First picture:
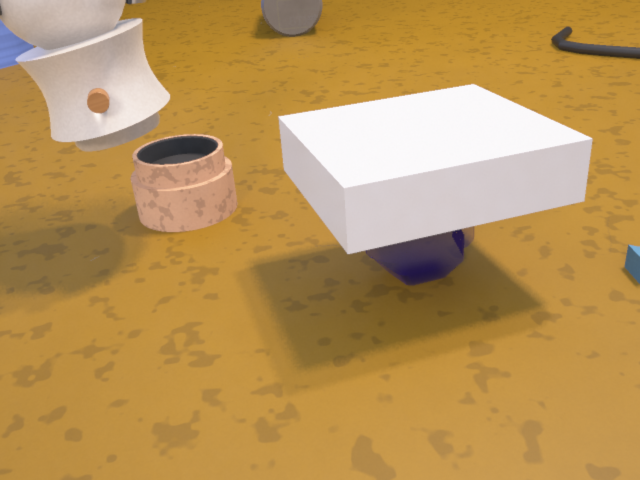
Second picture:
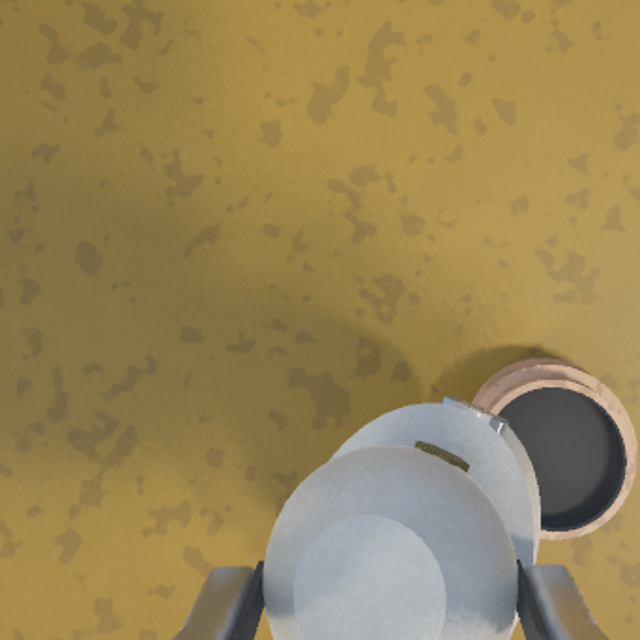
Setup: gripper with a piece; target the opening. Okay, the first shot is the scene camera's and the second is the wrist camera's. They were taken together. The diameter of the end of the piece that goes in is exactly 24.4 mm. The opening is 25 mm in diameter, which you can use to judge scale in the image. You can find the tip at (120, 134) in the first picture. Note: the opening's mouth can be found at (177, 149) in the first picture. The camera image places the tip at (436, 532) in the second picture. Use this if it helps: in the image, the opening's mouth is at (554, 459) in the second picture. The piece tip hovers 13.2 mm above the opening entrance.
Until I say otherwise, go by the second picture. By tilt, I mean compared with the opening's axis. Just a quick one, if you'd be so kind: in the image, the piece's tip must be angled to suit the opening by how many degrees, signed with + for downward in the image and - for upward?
-7.1°
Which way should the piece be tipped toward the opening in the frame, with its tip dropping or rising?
rising
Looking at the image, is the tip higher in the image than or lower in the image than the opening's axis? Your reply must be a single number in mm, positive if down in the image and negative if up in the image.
9.9
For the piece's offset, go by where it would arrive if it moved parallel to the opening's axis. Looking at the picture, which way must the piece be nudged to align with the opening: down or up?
Up
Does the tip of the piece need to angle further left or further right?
Further left
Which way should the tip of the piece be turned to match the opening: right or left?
Left
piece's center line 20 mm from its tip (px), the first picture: (91, 65)
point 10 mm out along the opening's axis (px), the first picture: (172, 119)
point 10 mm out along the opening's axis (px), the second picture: (560, 470)
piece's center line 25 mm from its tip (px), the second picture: (409, 558)
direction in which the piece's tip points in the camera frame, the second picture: [0.21, 0.21, 0.96]
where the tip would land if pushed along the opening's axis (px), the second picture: (437, 512)
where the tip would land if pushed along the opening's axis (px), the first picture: (129, 177)
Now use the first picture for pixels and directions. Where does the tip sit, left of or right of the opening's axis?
left
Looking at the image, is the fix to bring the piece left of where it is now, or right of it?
The fix is to bring it right.
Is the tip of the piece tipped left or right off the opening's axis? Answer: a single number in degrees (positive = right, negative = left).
9.7
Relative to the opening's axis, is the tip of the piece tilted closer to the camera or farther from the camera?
closer
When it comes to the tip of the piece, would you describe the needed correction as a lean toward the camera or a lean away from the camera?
Away
